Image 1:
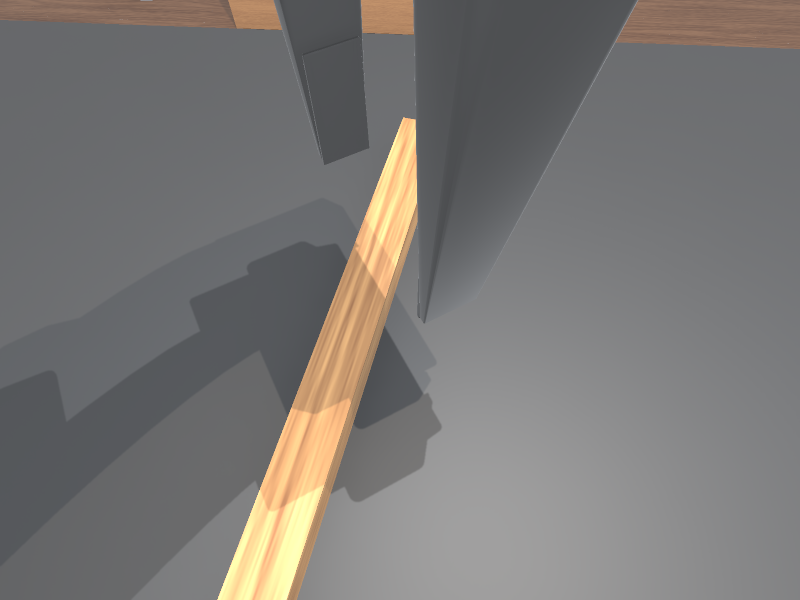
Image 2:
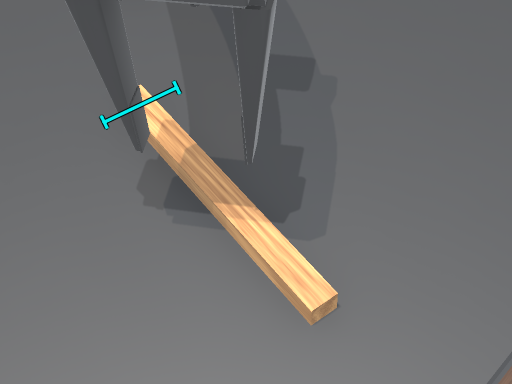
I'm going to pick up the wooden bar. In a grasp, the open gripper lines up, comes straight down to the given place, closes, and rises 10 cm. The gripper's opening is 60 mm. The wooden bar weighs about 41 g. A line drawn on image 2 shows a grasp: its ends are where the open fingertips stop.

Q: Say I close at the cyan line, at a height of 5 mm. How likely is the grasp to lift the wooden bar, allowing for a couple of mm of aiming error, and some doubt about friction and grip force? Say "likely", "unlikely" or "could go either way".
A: likely

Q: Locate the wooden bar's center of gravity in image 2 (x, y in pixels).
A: (216, 191)
